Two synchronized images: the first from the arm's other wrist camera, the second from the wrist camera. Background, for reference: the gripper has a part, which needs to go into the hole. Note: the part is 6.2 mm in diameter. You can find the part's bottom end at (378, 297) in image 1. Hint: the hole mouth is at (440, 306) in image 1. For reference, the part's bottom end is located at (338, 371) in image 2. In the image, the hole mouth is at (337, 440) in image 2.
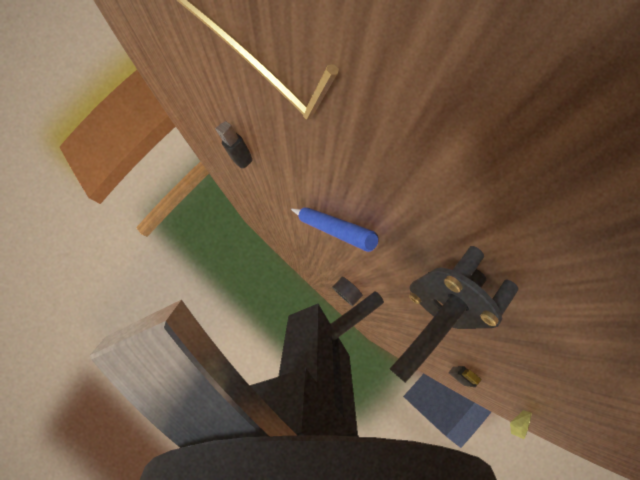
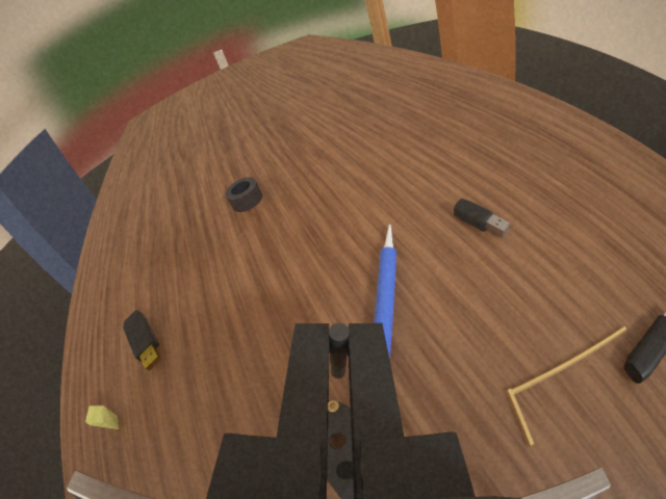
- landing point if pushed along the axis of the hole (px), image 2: (342, 377)
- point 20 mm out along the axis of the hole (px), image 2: (324, 433)

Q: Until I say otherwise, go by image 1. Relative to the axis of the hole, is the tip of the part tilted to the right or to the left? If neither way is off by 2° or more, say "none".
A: right

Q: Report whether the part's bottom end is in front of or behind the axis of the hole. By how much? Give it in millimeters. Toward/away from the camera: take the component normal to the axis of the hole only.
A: 19.4 mm behind

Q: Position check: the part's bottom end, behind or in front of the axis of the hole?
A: behind
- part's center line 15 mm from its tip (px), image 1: (349, 319)
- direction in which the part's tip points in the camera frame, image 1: [0.81, -0.53, 0.27]

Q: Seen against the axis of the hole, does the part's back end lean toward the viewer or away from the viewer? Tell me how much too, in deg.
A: 10° toward

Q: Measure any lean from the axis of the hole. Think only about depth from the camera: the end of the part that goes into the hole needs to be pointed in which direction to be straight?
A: Toward the camera
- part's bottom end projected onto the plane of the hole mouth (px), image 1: (392, 282)
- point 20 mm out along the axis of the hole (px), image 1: (402, 351)
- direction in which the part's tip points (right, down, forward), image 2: [0.00, 0.64, 0.77]
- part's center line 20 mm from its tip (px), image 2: (338, 353)
